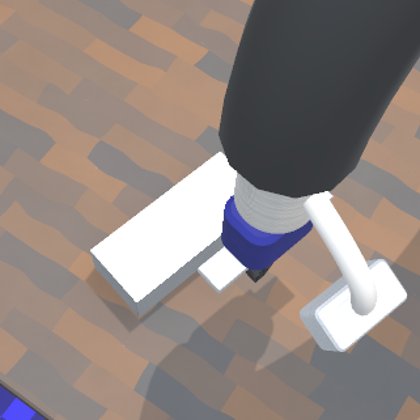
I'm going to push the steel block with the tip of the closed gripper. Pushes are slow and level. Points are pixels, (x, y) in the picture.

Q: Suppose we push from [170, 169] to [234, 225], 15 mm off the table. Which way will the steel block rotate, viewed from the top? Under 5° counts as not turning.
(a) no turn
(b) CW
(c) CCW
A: b
